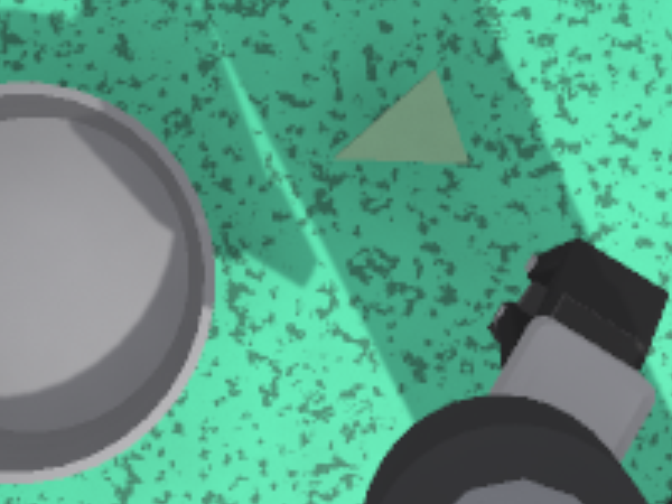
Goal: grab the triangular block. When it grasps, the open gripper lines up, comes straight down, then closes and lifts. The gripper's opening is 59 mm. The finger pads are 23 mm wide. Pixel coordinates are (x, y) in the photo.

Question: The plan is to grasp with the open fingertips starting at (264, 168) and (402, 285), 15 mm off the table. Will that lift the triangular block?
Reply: No.
